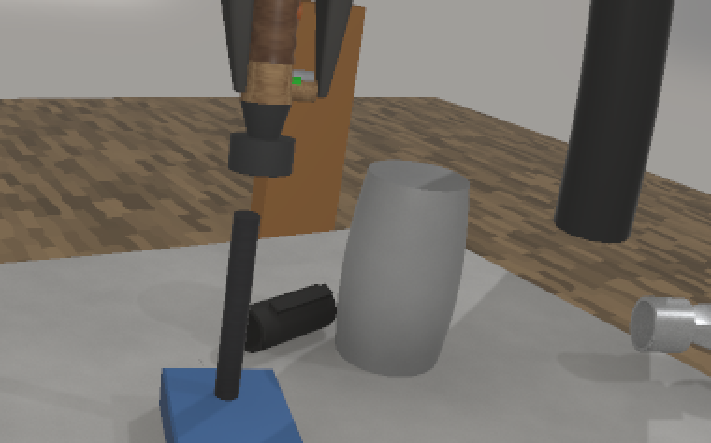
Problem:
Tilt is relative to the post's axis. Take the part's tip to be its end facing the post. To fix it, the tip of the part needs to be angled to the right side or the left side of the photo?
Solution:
It needs to be angled to the left side.

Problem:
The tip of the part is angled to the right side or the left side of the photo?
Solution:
It is angled to the right side.

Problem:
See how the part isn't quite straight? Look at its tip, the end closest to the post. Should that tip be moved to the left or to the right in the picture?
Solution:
Left

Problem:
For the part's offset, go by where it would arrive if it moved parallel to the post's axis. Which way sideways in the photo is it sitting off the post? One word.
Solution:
right

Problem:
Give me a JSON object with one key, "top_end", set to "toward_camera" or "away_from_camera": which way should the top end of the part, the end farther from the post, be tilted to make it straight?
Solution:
{"top_end": "toward_camera"}

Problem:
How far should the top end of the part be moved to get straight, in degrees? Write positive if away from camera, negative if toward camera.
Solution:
-6°

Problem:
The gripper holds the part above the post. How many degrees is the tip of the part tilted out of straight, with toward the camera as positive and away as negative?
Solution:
+6°
